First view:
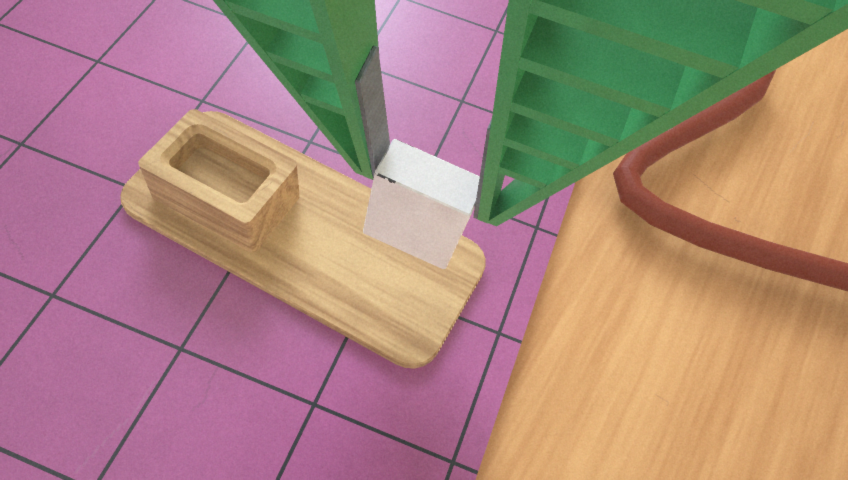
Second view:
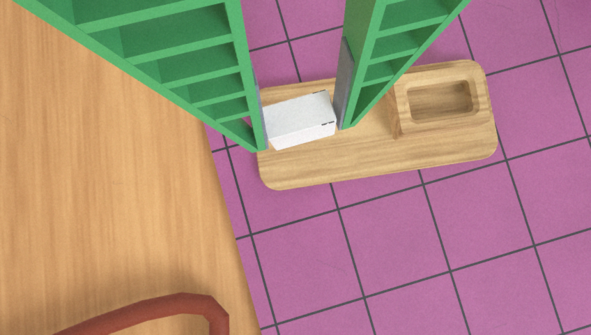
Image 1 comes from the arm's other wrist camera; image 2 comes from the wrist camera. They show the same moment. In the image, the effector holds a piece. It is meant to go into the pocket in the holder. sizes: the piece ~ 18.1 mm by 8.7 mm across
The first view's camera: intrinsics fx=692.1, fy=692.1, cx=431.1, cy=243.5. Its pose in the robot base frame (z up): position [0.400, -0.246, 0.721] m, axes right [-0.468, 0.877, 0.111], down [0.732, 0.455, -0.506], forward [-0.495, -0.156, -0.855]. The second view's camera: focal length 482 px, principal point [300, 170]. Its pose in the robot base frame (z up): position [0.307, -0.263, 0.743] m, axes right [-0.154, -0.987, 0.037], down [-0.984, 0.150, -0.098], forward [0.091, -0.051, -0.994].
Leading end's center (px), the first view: [411, 235]
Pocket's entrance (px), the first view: [218, 163]
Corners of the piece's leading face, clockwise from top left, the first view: [379, 200], [460, 236], [445, 270], [361, 233]
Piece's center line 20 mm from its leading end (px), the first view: [429, 180]
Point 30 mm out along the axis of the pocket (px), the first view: [192, 60]
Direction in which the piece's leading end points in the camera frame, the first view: [-0.19, 0.47, 0.86]
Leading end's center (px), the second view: [301, 128]
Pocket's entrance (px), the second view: [441, 98]
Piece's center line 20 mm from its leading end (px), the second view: [298, 115]
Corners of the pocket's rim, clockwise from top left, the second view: [407, 86], [469, 77], [476, 110], [413, 119]
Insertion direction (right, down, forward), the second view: [-0.04, 0.10, 0.99]
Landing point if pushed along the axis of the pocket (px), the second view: [300, 131]
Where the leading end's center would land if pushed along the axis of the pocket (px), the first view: [409, 246]
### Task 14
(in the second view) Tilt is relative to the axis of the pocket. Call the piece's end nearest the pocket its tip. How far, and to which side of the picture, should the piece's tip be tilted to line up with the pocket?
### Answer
5° to the left
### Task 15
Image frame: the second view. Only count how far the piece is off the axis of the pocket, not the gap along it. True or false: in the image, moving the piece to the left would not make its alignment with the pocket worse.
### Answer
False
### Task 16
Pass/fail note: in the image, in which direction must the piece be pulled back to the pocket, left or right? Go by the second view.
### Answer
Right
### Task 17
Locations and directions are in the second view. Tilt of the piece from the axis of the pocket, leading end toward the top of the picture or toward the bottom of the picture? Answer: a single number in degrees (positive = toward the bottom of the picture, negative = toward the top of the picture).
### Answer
-1
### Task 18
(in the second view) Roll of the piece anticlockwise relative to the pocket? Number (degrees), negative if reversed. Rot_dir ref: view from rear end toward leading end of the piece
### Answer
6
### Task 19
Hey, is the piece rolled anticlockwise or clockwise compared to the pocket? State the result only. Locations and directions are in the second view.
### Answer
Anticlockwise
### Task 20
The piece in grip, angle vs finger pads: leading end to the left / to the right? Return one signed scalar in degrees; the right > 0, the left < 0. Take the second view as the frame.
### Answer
6
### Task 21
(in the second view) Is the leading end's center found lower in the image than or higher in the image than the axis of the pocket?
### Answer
Lower
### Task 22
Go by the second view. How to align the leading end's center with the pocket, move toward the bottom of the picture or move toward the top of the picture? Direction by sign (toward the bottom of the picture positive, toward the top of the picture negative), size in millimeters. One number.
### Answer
-10.6
